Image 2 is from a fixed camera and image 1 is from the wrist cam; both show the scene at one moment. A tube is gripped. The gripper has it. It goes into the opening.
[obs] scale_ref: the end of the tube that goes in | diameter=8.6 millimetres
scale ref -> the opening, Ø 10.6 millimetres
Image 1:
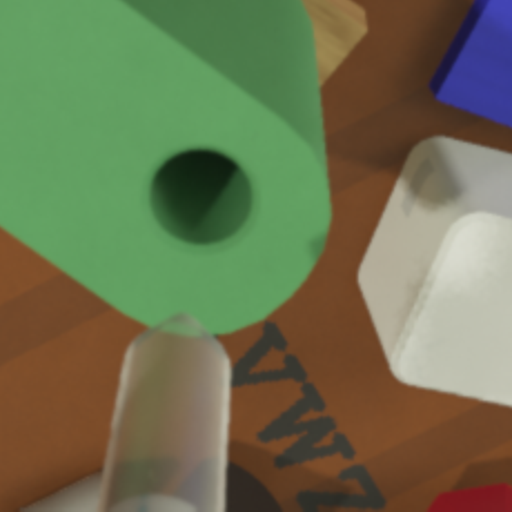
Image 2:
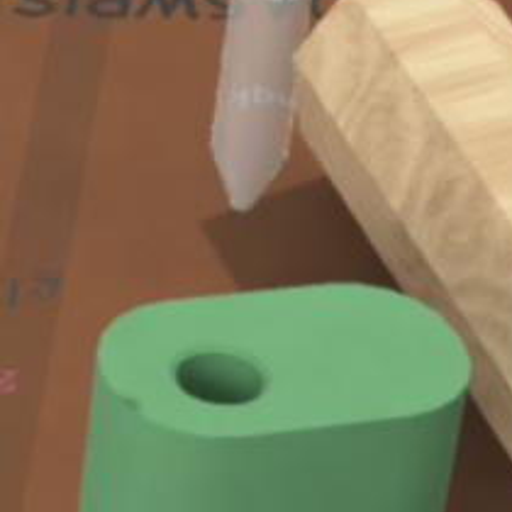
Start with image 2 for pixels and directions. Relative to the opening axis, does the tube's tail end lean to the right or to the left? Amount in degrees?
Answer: 0°
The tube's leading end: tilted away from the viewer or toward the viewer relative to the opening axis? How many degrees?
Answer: 0°
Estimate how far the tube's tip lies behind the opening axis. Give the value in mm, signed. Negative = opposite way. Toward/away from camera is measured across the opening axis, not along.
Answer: 0.8
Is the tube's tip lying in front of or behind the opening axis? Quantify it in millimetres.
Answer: Behind, 0.8 mm
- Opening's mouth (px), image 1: (200, 200)
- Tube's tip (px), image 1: (182, 323)
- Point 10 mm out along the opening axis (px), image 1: (195, 244)
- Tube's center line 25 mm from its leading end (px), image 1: (161, 500)
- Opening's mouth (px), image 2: (220, 374)
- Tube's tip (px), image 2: (241, 205)
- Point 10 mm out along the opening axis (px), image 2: (229, 306)
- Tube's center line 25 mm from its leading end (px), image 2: (267, 21)
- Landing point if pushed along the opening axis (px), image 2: (218, 369)
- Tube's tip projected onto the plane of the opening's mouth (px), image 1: (195, 206)
